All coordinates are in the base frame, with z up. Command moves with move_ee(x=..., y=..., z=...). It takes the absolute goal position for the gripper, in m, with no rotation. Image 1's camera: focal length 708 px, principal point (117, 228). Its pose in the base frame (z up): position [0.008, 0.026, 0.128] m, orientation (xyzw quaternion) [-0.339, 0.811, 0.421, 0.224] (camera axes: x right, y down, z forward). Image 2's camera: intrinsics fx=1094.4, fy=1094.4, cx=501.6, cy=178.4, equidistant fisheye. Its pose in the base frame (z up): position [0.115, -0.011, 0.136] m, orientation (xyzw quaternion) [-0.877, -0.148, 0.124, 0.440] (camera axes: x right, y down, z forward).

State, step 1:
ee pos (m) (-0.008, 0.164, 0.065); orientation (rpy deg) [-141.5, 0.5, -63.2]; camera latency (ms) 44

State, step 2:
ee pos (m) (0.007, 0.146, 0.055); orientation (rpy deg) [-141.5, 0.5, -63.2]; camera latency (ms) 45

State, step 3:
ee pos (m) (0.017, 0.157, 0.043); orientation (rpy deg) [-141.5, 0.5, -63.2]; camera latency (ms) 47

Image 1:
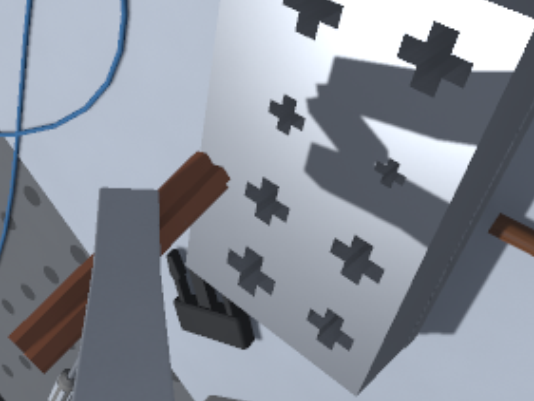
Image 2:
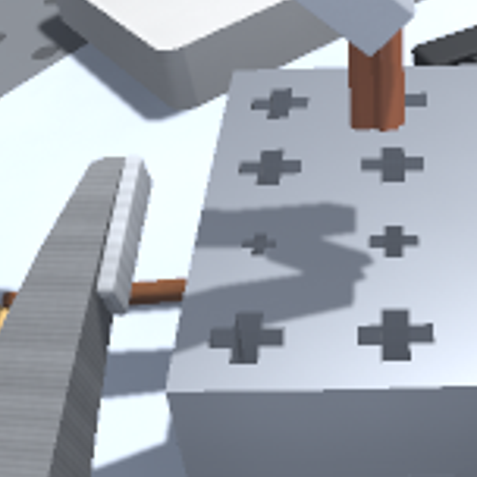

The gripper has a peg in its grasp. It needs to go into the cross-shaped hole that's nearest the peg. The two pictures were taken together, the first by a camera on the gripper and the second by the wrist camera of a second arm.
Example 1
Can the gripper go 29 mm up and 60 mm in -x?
move_ee(x=-0.043, y=0.157, z=0.072)
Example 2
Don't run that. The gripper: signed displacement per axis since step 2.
(0.010, 0.011, -0.012)
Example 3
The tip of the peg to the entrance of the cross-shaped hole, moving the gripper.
move_ee(x=0.015, y=0.157, z=0.013)
